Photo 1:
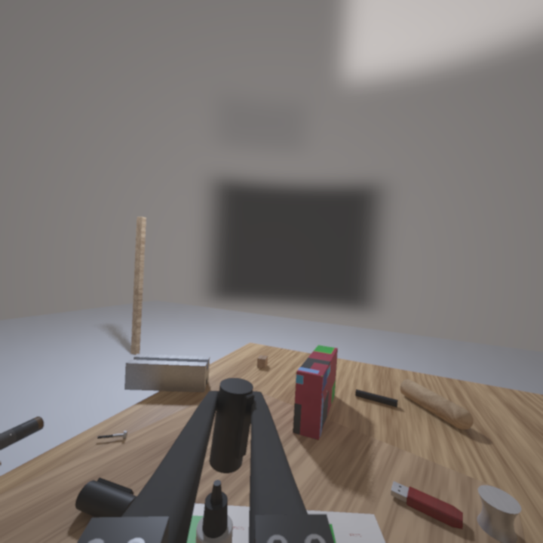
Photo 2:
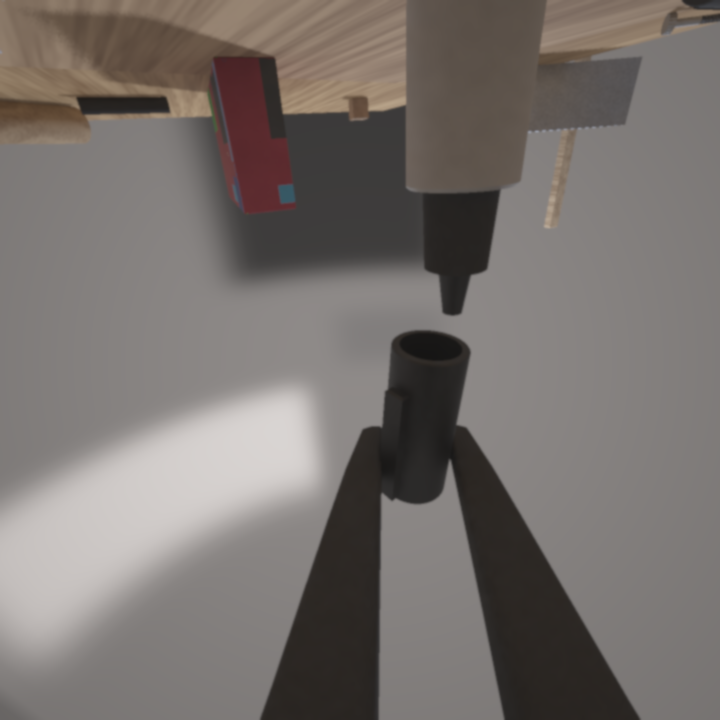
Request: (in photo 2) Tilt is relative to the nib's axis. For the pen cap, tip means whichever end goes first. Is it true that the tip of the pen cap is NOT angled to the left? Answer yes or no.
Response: yes
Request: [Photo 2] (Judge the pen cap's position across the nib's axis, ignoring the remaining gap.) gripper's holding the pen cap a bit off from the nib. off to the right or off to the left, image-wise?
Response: to the left
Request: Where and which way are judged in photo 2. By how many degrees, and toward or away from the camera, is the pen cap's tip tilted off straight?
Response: 2 degrees, away from the camera.
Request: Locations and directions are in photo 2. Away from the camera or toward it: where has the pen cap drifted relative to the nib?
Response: Away from it
